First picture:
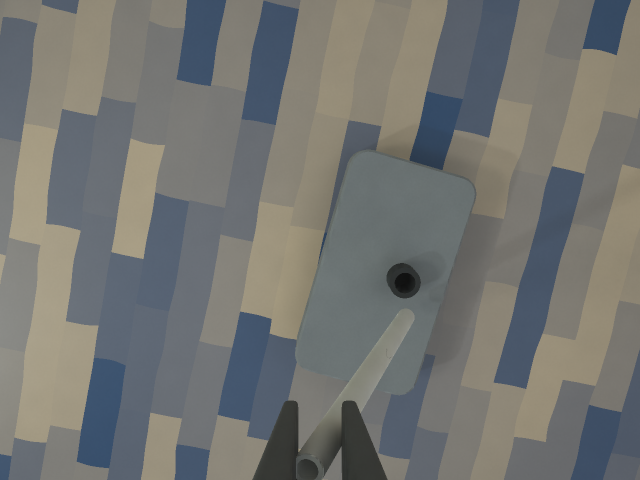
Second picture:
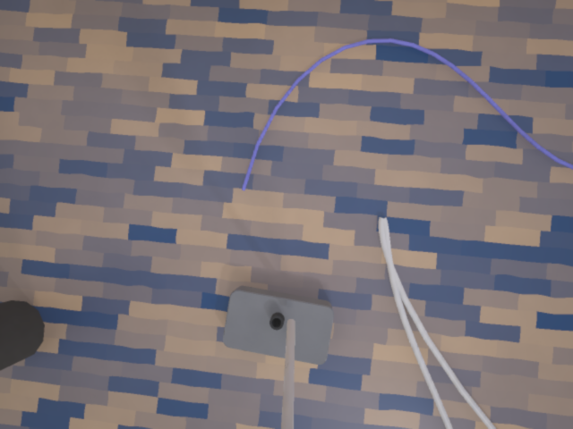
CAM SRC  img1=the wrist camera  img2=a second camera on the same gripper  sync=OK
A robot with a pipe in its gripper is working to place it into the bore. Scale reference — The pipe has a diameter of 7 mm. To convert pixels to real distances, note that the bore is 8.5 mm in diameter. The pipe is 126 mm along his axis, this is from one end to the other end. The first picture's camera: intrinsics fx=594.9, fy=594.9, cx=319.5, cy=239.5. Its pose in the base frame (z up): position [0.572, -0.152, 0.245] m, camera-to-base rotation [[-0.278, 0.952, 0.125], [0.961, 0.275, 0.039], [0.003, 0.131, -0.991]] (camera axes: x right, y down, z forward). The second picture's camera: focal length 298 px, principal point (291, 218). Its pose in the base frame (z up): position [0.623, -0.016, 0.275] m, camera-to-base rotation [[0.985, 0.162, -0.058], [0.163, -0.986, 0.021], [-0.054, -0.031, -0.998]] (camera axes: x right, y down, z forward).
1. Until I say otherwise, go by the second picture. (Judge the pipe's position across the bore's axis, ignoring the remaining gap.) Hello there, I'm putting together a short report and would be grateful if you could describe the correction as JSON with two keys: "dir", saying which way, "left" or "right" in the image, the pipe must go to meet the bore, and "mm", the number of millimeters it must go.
{"dir": "left", "mm": 12.3}
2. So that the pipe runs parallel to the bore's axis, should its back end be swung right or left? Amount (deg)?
6° left
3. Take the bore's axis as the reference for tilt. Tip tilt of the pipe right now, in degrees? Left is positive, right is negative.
+6°
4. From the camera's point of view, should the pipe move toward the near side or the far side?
Toward the far side.
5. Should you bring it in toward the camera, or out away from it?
Out away from it
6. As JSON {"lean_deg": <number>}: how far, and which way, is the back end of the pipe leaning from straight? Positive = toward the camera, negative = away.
{"lean_deg": -16}
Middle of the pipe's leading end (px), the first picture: (406, 317)
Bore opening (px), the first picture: (405, 283)
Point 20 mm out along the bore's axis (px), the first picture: (412, 294)
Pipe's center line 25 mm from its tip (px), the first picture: (395, 333)
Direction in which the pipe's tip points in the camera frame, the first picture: [0.29, -0.12, 0.95]
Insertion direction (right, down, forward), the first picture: [0.00, -0.13, 0.99]
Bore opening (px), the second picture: (276, 322)
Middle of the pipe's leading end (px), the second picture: (291, 322)
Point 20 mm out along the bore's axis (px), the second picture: (274, 330)
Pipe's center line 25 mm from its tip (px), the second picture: (290, 341)
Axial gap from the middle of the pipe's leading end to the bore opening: 3.1 mm
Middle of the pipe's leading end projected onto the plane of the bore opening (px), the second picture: (291, 321)
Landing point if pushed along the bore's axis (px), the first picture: (404, 315)
